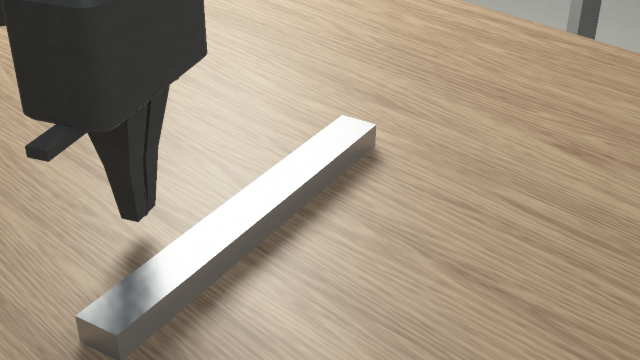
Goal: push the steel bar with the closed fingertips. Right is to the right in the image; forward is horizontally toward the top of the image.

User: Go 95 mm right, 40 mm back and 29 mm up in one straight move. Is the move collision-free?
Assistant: Yes
